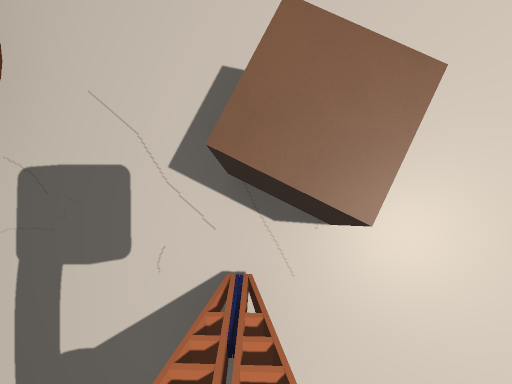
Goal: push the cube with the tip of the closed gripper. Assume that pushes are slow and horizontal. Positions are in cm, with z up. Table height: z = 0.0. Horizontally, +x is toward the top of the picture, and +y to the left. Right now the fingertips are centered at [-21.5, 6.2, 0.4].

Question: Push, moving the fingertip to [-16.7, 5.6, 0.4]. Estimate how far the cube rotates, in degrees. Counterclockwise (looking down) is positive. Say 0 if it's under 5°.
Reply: -14

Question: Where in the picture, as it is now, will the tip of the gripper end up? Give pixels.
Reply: [255, 167]

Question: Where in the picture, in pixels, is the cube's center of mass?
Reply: [312, 131]

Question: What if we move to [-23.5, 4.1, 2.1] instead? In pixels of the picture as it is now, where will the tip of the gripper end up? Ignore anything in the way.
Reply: [296, 350]

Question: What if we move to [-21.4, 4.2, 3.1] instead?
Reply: [296, 294]
